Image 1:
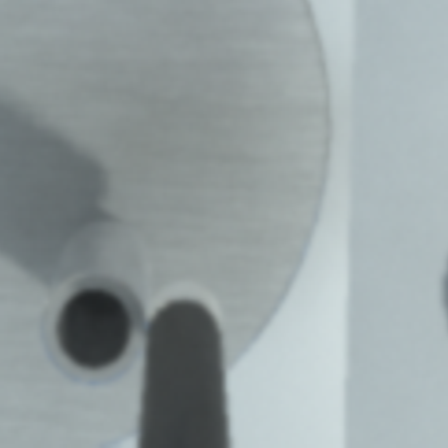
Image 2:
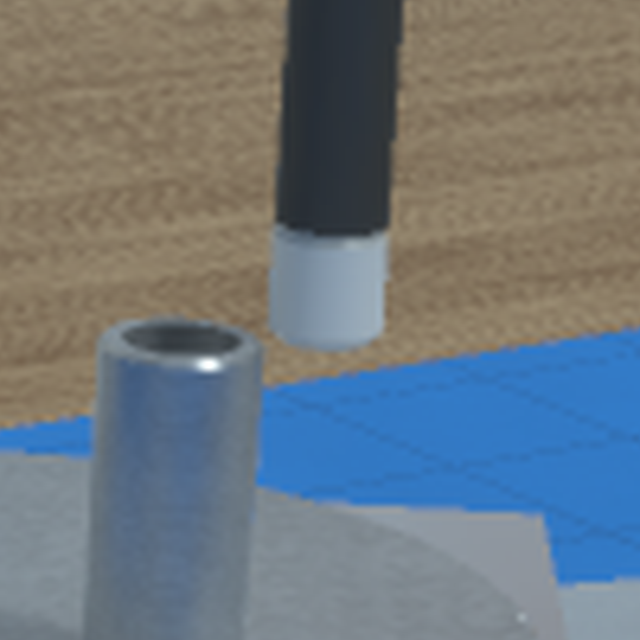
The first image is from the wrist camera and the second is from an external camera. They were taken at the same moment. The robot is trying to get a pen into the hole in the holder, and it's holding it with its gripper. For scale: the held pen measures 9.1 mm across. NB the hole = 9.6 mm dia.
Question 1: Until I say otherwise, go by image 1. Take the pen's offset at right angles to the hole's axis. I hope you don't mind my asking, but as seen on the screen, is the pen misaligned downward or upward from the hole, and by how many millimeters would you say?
Upward, 1.4 mm
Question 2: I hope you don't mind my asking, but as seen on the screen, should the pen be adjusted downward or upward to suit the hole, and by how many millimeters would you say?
Downward, 1.4 mm
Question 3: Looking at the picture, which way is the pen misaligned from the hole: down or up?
Up
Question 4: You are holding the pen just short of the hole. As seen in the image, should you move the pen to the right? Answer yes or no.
No
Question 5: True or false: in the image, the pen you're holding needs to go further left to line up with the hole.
True
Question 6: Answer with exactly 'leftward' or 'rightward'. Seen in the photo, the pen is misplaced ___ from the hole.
rightward
